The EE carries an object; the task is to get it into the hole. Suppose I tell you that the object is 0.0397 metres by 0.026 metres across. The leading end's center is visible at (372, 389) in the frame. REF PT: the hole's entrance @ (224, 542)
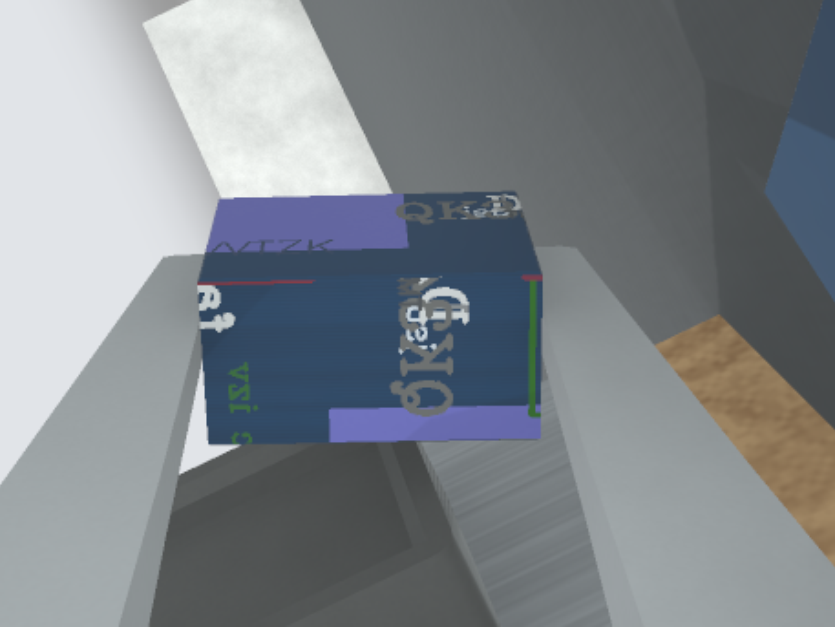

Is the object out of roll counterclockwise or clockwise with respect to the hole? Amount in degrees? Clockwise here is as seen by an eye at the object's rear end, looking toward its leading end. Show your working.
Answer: Across its leading end, its midline runs from (218, 392) to (527, 386)
Matched to the hole, that would run from (218, 405) to (521, 373)
So it's rolled about 10° clockwise
Final answer: 10 degrees clockwise
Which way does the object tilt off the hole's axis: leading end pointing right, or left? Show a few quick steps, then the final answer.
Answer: Leading end at (372, 389)
20 mm back along its center line: (368, 245)
If it were straight, that would be at (308, 260)
The difference has a component of 58.9 px right
At about 8.01 px/mm, that's 58.9 / 8.01 = 7.4 mm
Its rear end leans asin(7.4 / 20) = 22° that way, so its leading end points left
Final answer: Left
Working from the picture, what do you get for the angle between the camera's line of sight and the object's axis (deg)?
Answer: 61
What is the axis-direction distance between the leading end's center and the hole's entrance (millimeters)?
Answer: 9.4
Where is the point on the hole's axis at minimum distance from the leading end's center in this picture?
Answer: (192, 486)
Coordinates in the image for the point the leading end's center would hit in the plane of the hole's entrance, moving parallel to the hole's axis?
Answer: (400, 446)
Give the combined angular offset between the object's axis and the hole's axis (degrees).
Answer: 22
